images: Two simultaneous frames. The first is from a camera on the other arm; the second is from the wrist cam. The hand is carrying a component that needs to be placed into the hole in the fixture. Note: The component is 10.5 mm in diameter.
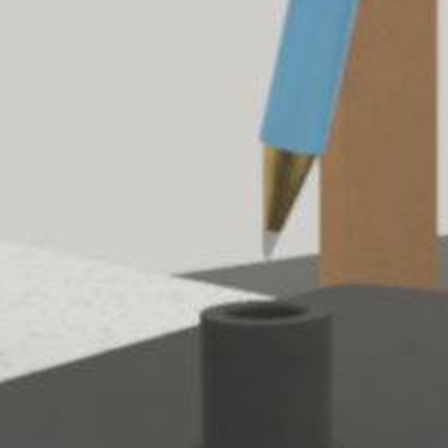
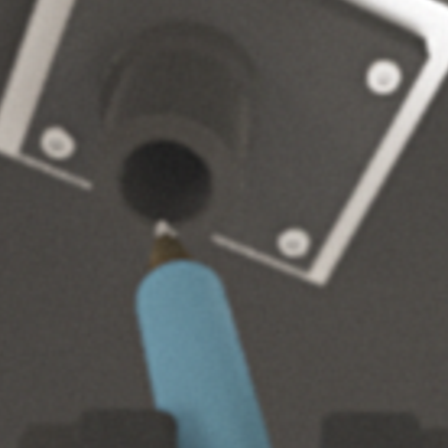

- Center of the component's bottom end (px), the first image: [266, 258]
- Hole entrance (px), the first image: [266, 311]
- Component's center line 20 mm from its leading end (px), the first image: [293, 133]
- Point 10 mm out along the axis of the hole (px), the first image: [265, 248]
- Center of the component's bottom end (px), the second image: [162, 225]
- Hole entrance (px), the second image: [165, 184]
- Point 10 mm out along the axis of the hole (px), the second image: [157, 220]
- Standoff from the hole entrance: 8.7 mm
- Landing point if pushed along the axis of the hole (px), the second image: [168, 194]
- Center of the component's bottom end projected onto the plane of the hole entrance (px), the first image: [266, 313]
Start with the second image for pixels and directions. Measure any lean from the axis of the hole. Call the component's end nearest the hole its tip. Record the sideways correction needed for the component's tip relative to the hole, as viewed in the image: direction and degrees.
Right, 13°
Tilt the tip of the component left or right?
Right
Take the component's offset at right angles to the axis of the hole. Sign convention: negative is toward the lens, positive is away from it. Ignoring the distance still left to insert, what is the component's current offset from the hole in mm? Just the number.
1.4
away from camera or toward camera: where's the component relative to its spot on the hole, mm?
away from camera, 1.4 mm
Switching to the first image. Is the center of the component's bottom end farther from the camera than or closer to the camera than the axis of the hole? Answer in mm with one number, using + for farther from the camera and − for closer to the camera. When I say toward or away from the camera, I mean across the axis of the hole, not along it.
-1.6
